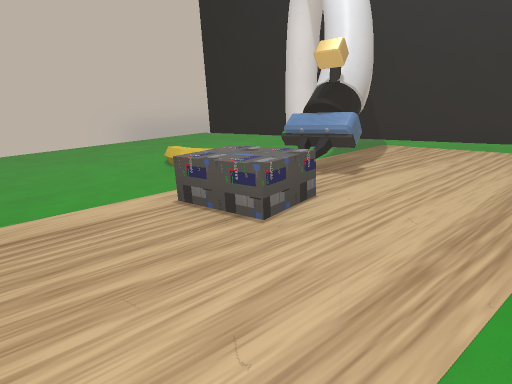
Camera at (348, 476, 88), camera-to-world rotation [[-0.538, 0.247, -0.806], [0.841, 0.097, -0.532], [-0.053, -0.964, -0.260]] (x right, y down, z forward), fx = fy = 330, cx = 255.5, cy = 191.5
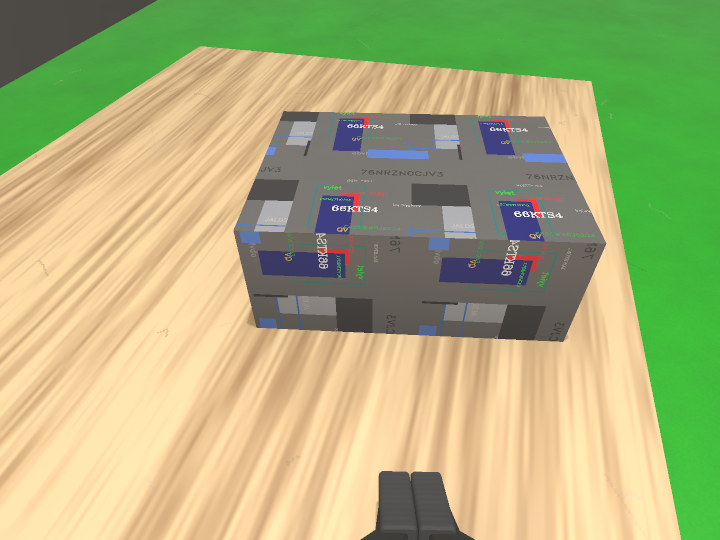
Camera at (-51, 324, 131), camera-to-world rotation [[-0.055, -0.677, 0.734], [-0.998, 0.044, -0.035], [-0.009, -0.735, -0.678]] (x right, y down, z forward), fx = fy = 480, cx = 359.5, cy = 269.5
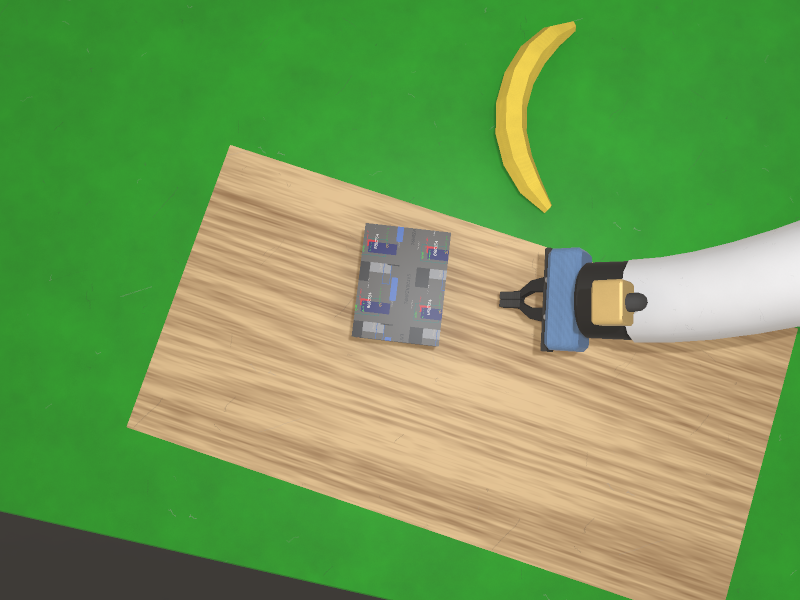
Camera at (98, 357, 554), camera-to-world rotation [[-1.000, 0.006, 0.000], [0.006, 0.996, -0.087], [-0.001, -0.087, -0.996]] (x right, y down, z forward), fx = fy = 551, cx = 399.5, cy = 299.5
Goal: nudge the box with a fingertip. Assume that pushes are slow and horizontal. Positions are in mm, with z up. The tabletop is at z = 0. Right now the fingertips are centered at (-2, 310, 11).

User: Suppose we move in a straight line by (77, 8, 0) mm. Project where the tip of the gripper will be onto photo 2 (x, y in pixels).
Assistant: (359, 277)

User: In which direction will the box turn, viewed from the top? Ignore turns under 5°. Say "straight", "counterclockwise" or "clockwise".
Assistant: clockwise

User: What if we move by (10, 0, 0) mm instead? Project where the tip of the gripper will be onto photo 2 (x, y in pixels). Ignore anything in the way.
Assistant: (404, 453)

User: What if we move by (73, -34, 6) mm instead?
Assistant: (480, 266)
